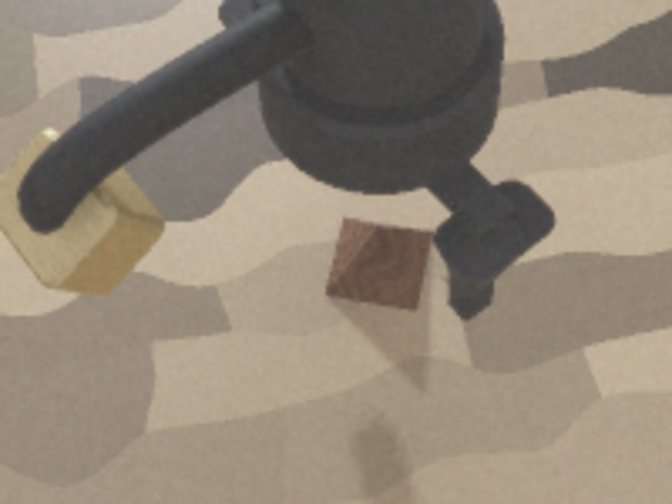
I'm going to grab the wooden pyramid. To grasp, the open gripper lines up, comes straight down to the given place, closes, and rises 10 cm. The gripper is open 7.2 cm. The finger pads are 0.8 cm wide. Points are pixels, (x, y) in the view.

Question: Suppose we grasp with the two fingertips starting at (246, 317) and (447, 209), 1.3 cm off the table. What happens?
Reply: It slips out of the fingers as they lift.
